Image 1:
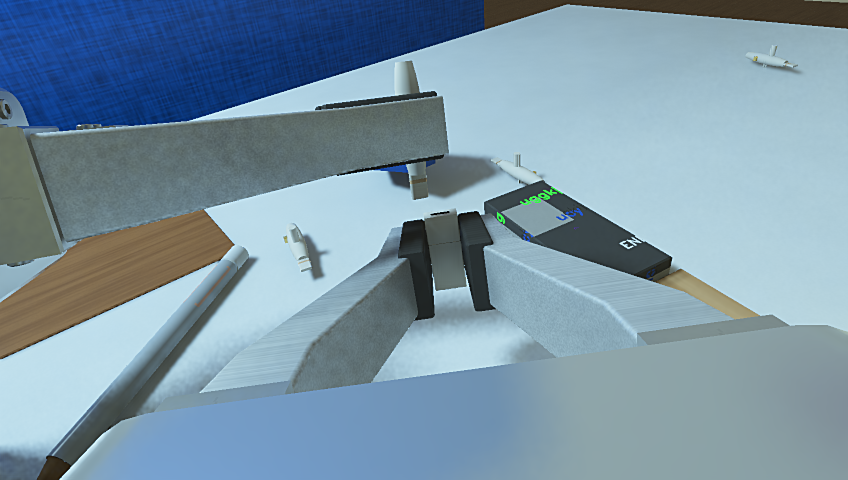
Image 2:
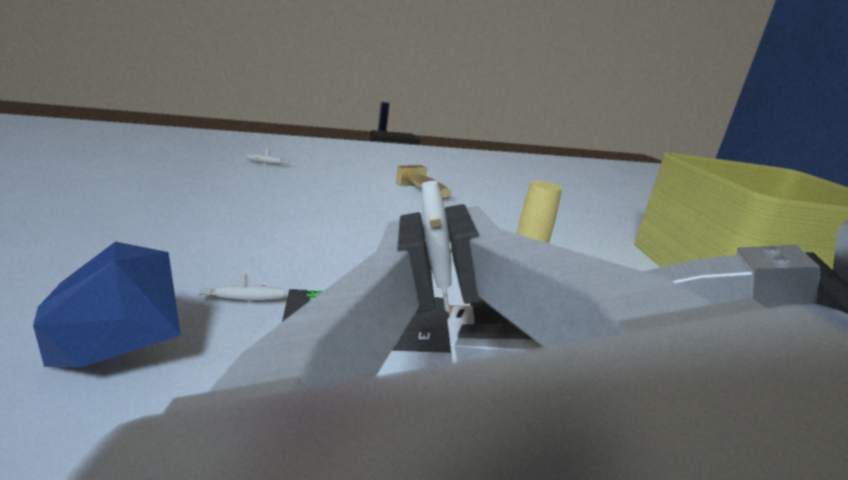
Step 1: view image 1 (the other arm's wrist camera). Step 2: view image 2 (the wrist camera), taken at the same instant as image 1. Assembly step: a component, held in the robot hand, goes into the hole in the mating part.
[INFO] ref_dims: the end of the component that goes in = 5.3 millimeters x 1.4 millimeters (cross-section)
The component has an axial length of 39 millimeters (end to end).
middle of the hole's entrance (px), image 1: (440, 213)
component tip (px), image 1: (420, 198)
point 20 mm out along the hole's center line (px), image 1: (430, 147)
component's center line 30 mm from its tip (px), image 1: (407, 95)
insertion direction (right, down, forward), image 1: [0.15, 0.93, 0.34]
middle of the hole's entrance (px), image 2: (460, 313)
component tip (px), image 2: (447, 307)
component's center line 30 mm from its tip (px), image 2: (434, 214)
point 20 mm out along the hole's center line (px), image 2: (454, 255)
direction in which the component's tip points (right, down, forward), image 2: [0.14, 0.94, 0.31]
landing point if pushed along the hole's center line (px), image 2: (448, 321)
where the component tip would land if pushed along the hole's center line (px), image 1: (422, 213)
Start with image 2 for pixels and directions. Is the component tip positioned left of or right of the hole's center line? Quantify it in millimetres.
left, 4 mm
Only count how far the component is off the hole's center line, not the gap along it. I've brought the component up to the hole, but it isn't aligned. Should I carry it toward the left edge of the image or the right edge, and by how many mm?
The right edge, 4 mm
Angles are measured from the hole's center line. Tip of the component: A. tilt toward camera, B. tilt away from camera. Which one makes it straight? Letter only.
B
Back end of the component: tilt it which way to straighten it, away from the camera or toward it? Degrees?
Toward the camera, 2°
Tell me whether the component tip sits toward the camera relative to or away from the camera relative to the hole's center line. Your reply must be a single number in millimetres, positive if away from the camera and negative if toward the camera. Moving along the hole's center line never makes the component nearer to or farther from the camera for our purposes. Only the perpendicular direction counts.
-4
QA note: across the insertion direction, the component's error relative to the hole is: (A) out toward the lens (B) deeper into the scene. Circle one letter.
A
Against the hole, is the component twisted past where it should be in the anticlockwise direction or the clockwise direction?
anticlockwise
